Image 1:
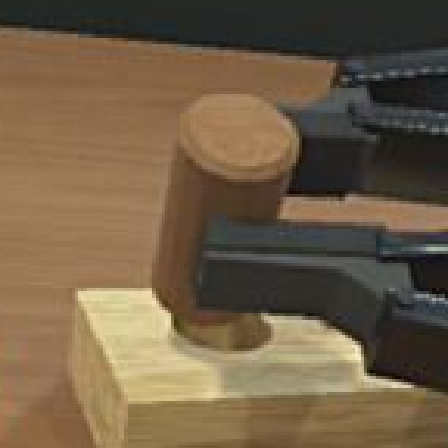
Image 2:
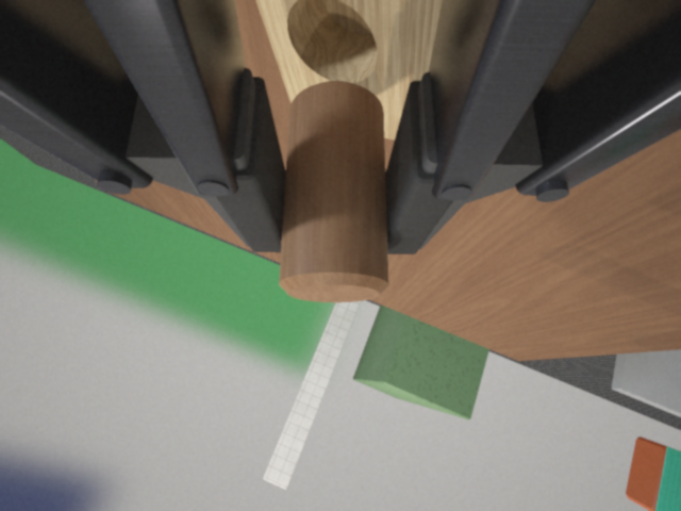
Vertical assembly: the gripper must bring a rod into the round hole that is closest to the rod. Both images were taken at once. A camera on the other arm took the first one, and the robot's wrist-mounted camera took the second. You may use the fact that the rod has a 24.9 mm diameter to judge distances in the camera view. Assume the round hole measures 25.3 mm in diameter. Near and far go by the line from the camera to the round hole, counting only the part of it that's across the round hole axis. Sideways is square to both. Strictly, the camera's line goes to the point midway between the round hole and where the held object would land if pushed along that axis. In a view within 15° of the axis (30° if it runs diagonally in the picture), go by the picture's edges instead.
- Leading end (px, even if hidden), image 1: [202, 290]
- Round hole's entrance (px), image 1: [221, 325]
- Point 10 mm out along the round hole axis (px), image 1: [227, 289]
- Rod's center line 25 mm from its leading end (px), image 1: [219, 216]
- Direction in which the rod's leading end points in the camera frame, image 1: [-0.14, 0.57, 0.81]
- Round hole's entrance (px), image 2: [331, 44]
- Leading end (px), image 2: [336, 109]
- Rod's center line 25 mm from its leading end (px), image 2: [335, 194]
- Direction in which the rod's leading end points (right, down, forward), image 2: [0.01, -0.96, 0.29]
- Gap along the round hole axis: 13 mm
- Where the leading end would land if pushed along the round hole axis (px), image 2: [354, 74]
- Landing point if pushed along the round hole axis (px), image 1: [194, 338]

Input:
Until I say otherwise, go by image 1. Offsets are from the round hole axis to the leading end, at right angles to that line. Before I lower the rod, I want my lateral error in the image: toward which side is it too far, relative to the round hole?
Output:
The left.

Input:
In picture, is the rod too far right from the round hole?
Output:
No

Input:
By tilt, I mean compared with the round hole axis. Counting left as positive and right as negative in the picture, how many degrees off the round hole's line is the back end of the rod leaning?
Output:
-3°

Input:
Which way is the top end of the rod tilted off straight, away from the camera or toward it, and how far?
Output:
Toward the camera, 21 degrees

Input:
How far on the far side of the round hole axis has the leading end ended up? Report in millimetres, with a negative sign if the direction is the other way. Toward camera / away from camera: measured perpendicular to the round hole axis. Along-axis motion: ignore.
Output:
-8
